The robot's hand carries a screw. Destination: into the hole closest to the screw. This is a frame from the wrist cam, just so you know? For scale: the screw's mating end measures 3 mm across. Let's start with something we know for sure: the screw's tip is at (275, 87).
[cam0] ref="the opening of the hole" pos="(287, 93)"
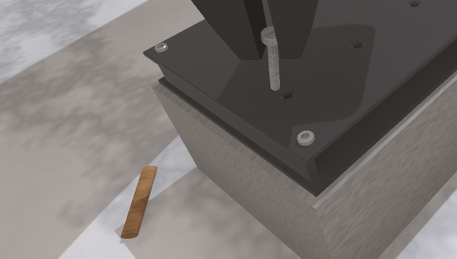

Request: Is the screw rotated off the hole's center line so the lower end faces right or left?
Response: Left
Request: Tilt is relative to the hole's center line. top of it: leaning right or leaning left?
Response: right
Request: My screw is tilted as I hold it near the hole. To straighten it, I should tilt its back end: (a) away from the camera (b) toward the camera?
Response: a
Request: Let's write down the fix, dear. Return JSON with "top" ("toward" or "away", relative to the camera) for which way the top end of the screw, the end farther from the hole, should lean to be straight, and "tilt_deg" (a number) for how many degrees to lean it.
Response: {"top": "away", "tilt_deg": 13.0}
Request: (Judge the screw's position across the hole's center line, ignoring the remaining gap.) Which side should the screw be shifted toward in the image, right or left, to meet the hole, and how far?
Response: Right, 3 mm
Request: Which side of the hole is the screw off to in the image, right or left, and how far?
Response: Left, 3 mm
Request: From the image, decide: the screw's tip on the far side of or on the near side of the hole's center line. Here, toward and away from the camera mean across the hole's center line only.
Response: Far side
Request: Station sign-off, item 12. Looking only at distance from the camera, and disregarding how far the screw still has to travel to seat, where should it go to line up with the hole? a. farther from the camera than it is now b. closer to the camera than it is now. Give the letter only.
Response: b
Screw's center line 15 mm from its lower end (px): (272, 51)
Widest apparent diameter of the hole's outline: 12 px
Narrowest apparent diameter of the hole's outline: 7 px
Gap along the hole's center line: 2 mm
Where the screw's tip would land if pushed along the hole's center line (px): (277, 93)
